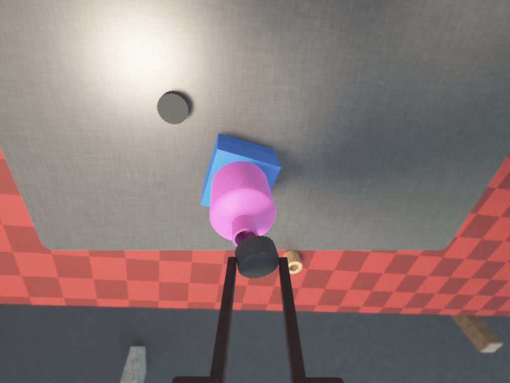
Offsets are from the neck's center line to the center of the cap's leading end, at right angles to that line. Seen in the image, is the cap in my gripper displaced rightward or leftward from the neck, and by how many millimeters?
Rightward, 5 mm

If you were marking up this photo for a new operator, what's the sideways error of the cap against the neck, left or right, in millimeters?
Right, 5 mm

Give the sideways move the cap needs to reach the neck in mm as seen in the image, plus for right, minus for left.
-5 mm

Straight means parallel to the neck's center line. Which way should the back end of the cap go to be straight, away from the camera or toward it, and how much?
Toward the camera, 7 degrees.

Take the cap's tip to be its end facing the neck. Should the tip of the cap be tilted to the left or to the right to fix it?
The tip should be tilted to the right.
